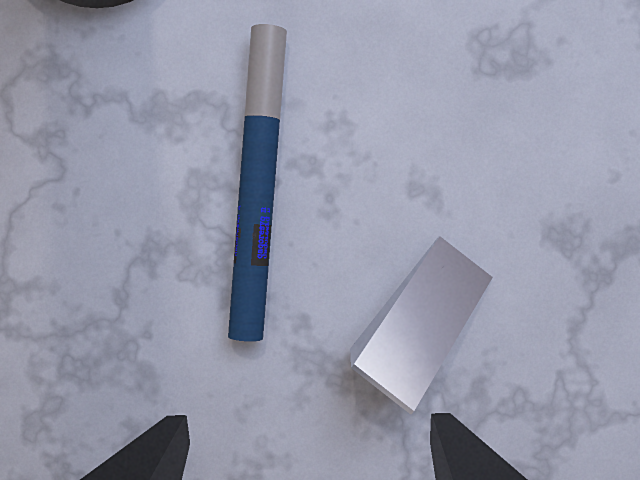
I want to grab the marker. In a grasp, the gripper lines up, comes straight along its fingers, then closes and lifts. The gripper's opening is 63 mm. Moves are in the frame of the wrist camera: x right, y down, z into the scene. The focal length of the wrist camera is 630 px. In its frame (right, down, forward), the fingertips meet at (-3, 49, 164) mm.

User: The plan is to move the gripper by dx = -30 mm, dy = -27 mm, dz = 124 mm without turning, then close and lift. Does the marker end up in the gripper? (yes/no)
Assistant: yes

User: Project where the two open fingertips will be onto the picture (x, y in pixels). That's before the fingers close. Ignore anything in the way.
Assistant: (179, 288) and (316, 286)

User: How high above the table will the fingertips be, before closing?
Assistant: 7 mm

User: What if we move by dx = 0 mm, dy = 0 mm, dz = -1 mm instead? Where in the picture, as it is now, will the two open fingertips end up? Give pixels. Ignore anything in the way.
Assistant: (187, 429) and (430, 427)

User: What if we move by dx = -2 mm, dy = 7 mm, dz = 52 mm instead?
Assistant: (213, 402) and (397, 401)

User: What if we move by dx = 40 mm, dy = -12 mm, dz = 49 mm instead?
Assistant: (336, 350) and (523, 348)

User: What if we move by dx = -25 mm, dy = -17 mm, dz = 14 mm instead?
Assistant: (110, 355) and (332, 352)
